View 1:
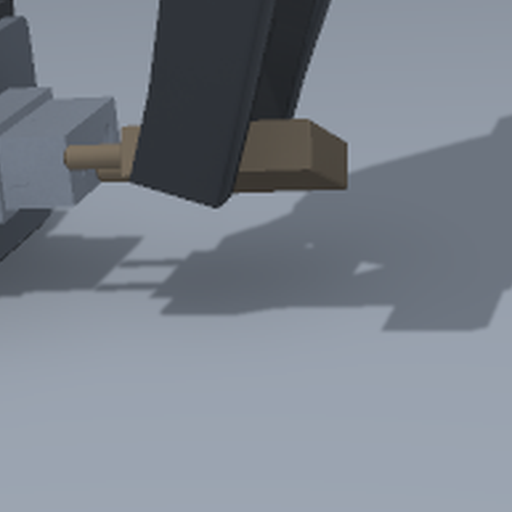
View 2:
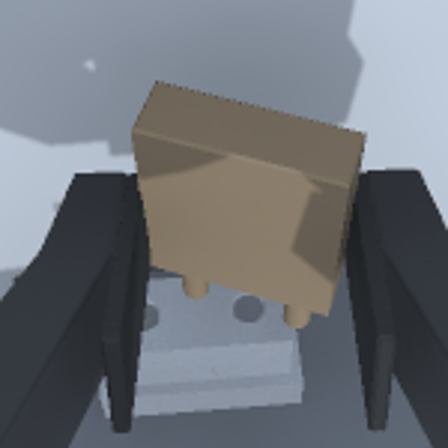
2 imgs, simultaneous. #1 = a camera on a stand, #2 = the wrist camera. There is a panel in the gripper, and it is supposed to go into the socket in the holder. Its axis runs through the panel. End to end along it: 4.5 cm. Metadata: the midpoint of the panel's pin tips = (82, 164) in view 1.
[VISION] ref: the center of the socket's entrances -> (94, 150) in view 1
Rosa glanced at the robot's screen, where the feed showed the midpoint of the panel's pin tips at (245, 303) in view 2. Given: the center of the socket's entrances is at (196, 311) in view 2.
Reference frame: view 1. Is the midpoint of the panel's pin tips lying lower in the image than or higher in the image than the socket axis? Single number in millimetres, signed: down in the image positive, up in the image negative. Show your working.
Tip at (82, 164), socket at (94, 150)
Gap along the axis ≈ 0.2 mm
Pushed straight in, it lands at (81, 164)
Its miss has a component of 13.8 px down in the image
Scale that way ≈ 5.5 px/mm
Offset = 13.8 / 5.5 = 2.5 mm
=> 2.5
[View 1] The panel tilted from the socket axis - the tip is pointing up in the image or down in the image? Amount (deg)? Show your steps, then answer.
Tip at (82, 164)
30 mm back along its center line: (245, 158)
If it were straight, that would be at (245, 157)
The difference has a component of 0.5 px down in the image
At about 5.6 px/mm, that's 0.5 / 5.6 = 0.1 mm
Its rear end leans asin(0.1 / 30) = 0° that way
=> 0°
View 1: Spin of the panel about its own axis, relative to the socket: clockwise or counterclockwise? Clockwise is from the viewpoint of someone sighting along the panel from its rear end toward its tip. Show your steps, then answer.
Across its tip, its midline runs from (82, 176) to (83, 152)
Matched to the socket, that would run from (84, 175) to (81, 153)
So it's rolled about 23° clockwise
=> clockwise
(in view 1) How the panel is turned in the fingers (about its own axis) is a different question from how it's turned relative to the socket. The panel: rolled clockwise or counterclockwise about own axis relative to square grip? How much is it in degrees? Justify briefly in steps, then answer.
Across its tip, its midline runs from (82, 176) to (83, 152)
Square in the fingers, that would run from (84, 175) to (81, 152)
So it's rolled about 18° clockwise
=> clockwise, 18°
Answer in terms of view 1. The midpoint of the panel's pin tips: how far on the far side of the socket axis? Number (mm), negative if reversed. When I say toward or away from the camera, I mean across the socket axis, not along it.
-7.8
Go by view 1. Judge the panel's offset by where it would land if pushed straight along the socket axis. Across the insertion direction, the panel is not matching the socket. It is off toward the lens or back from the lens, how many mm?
Toward the lens, 7.8 mm.
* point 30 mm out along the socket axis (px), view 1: (254, 143)
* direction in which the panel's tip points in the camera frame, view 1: [-0.99, 0.03, 0.14]
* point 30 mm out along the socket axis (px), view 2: (186, 209)
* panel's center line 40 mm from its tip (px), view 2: (248, 156)
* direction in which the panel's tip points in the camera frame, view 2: [0.00, 0.58, 0.81]
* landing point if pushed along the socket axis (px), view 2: (245, 304)
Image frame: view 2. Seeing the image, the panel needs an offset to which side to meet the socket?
The left
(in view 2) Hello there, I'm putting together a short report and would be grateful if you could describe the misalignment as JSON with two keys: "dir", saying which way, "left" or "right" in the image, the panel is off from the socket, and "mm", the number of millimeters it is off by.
{"dir": "right", "mm": 8.2}
